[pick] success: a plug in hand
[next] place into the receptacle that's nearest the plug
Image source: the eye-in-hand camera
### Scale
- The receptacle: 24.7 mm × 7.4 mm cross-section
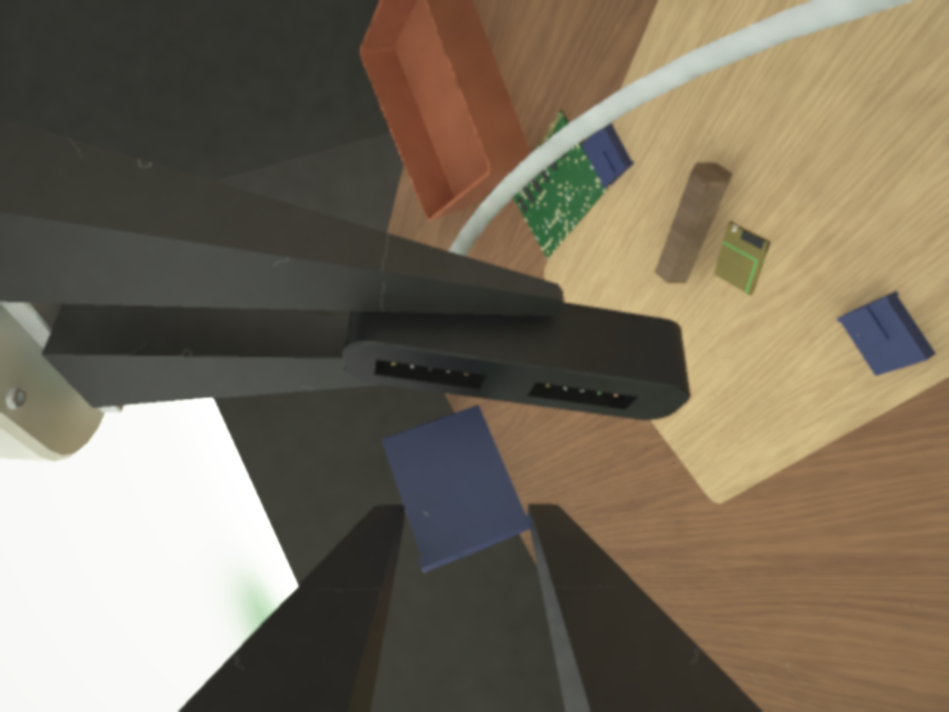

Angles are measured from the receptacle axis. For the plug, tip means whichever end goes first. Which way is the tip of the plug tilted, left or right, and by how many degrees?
Left, 25 degrees

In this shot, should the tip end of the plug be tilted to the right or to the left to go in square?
It should be tilted to the right.

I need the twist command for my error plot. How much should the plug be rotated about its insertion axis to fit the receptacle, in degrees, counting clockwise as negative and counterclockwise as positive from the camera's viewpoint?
-10°

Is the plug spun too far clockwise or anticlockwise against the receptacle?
anticlockwise

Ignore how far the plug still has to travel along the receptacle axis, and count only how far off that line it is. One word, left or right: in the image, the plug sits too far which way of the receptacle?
right

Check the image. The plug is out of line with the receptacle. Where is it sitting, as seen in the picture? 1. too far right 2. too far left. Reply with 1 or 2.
1

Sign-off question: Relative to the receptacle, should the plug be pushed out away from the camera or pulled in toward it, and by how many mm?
In toward the camera, 12 mm

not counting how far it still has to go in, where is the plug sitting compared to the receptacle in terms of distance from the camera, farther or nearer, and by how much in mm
farther, 12 mm
